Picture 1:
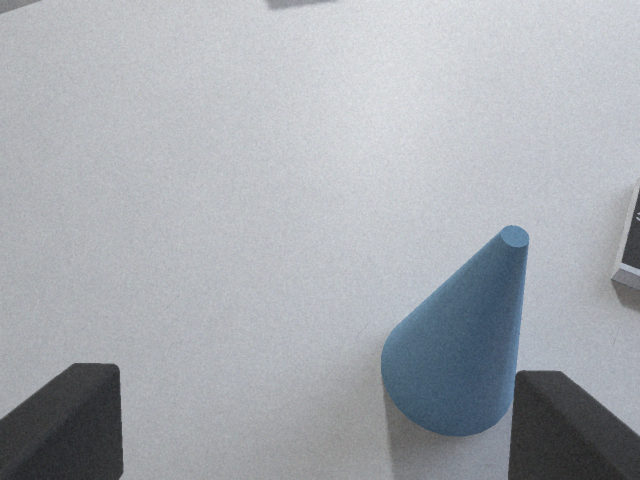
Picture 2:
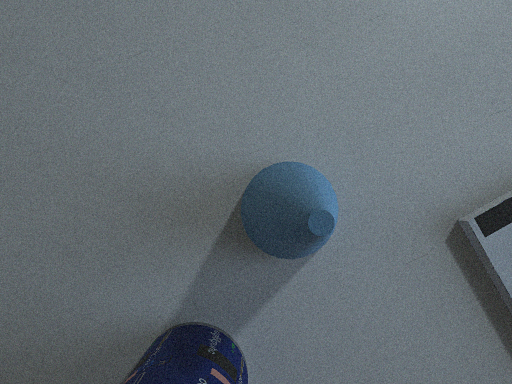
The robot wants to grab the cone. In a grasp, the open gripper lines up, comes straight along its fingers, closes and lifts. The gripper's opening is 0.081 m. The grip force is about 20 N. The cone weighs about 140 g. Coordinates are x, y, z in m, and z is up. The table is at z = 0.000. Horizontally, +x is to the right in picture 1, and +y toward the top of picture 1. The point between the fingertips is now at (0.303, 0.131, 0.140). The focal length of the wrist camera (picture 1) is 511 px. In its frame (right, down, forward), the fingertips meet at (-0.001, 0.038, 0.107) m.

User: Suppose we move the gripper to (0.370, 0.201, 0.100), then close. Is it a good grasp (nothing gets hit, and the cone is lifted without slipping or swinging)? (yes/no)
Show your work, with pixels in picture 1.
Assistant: Open fingertips: (390, 258) and (618, 262)
Their height above the table: 0.100 m
Way in: clear.
The fingers overlap it by 0.009 m from their tips.
Width at the pads: 0.013 m
Once gripped, the pads press on it about 20° from head-on.
Weight: about 140 g
Center of mass: (461, 340)
The pads can hold that.
Answer: yes

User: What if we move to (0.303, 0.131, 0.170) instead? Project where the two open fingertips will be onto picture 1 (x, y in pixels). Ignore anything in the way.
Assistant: (65, 359) and (566, 368)

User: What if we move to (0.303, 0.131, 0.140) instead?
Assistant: (119, 420) and (507, 426)

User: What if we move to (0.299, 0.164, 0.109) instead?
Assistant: (164, 343) and (437, 347)

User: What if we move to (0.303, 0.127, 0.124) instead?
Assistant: (139, 461) and (492, 467)

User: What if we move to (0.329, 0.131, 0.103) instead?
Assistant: (260, 466) and (562, 471)

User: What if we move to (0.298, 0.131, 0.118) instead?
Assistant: (128, 448) and (460, 454)

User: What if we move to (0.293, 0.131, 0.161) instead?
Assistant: (28, 383) and (486, 390)
